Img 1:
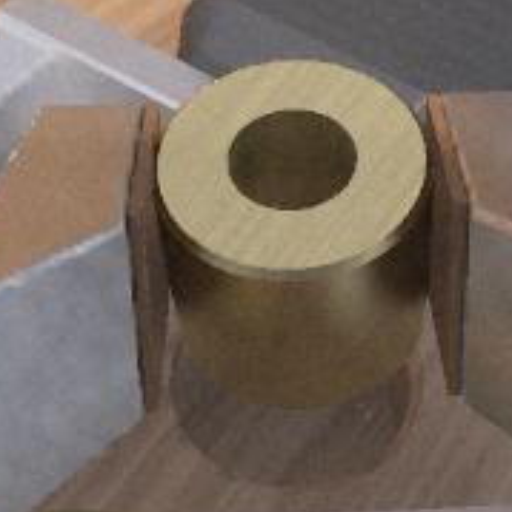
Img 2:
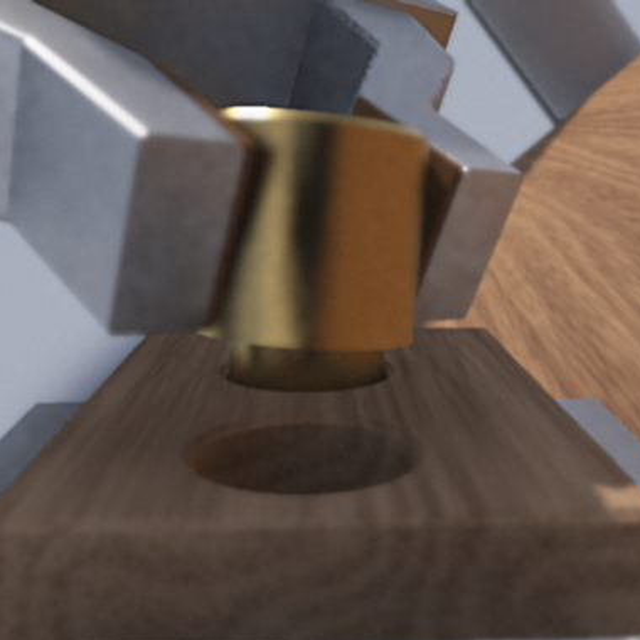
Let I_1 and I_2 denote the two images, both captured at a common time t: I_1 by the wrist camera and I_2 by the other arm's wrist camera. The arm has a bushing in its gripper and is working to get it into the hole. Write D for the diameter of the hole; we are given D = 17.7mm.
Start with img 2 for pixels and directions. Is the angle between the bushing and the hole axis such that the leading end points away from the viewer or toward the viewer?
toward
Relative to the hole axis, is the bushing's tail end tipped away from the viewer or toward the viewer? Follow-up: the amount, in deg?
away, 5°
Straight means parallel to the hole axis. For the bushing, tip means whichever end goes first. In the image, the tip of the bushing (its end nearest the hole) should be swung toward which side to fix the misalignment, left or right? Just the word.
right
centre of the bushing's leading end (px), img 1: (302, 297)
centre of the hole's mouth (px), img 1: (292, 371)
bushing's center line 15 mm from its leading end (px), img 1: (292, 160)
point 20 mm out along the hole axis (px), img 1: (311, 199)
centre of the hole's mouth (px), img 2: (305, 448)
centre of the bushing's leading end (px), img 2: (301, 332)
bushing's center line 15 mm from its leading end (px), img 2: (314, 129)
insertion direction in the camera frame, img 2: [-0.01, 0.96, 0.29]
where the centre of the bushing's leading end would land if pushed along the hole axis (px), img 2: (303, 448)
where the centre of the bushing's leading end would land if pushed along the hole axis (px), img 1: (294, 372)
